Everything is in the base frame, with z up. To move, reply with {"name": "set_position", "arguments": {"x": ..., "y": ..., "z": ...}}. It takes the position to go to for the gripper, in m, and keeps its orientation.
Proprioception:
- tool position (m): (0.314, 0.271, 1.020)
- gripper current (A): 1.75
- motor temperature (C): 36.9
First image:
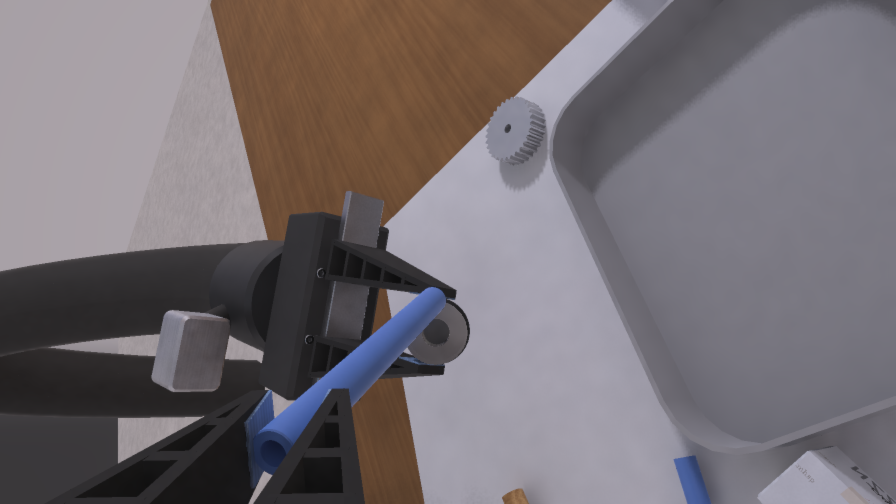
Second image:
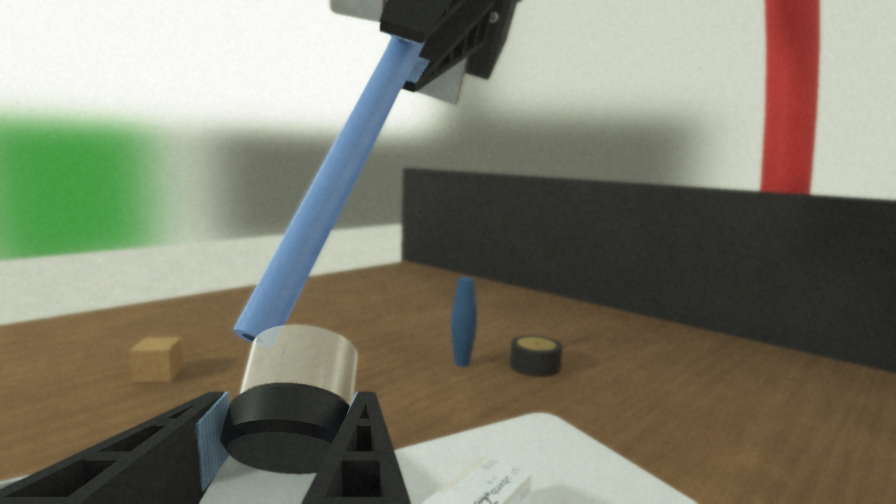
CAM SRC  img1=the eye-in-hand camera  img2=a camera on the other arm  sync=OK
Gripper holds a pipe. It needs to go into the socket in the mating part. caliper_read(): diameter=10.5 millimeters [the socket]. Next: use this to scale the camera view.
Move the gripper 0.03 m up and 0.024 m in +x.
{"name": "set_position", "arguments": {"x": 0.338, "y": 0.271, "z": 1.050}}
